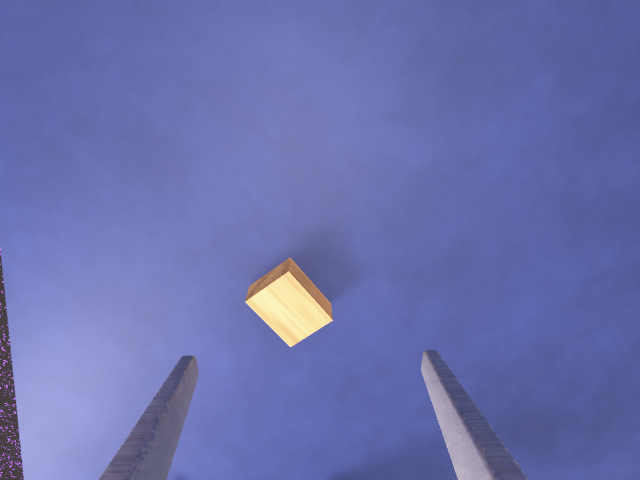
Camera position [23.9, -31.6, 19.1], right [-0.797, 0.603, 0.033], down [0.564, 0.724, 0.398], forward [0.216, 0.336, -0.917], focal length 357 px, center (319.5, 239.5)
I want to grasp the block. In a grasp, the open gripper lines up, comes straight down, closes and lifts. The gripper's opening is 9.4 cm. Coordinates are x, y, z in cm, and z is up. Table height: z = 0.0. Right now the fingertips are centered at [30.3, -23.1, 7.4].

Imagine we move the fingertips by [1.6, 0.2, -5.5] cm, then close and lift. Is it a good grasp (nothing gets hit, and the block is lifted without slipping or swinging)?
No
